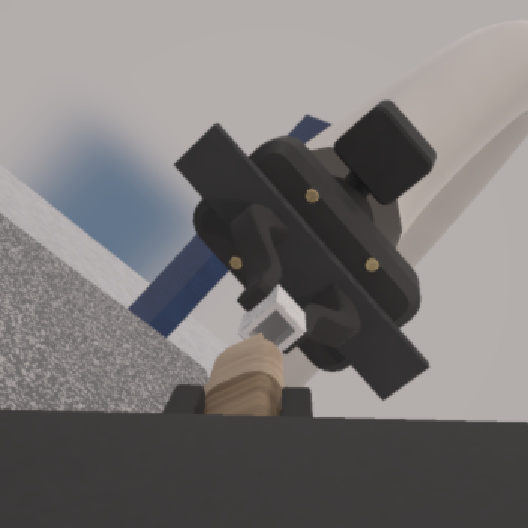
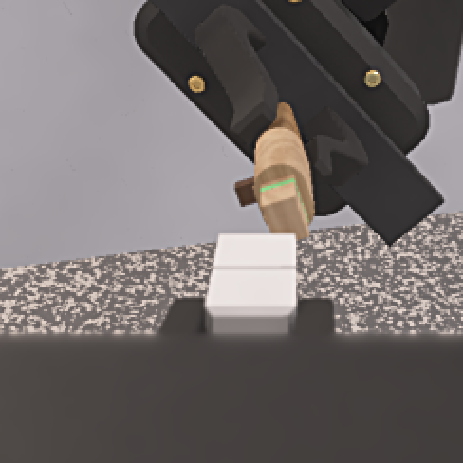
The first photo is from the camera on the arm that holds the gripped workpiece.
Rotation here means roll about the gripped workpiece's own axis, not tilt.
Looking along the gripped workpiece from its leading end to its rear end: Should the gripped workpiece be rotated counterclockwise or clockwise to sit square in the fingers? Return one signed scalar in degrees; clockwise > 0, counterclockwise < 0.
-25

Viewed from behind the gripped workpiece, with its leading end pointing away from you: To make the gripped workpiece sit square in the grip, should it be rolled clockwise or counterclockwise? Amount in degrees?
25 deg clockwise

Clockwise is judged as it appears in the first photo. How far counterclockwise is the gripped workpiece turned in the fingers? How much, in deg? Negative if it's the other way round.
25
